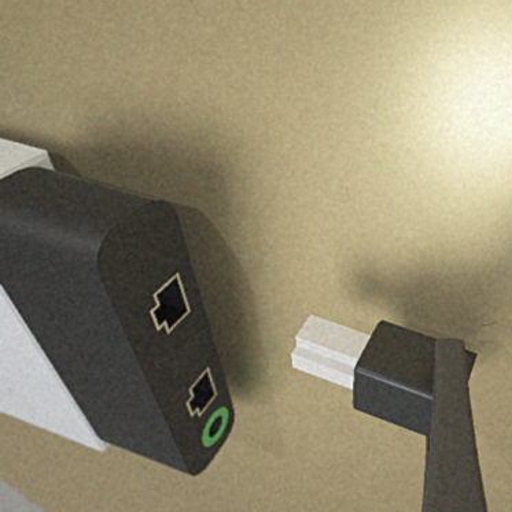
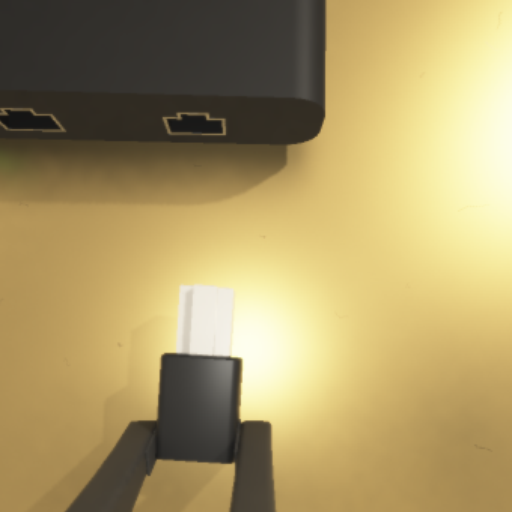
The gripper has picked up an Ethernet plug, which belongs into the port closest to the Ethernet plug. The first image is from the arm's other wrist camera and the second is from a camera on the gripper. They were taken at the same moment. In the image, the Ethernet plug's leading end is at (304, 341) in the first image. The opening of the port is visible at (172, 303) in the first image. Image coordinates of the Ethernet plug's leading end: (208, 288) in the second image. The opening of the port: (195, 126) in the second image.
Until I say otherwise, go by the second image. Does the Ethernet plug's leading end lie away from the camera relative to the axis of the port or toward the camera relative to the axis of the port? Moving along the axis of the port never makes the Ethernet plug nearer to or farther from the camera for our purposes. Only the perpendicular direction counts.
Toward

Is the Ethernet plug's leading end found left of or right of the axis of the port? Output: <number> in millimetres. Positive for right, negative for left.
3

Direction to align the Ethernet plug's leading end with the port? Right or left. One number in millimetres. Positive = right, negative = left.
-3
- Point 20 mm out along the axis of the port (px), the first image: (245, 326)
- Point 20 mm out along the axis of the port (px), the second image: (195, 216)
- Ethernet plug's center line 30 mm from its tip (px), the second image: (200, 421)
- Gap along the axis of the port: 36 mm
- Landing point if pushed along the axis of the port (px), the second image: (208, 124)
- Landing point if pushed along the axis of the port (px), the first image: (166, 297)

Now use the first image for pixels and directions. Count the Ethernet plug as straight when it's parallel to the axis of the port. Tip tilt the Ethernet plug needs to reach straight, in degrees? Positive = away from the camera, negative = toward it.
+3°

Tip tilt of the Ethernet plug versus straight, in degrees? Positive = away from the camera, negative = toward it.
-3°
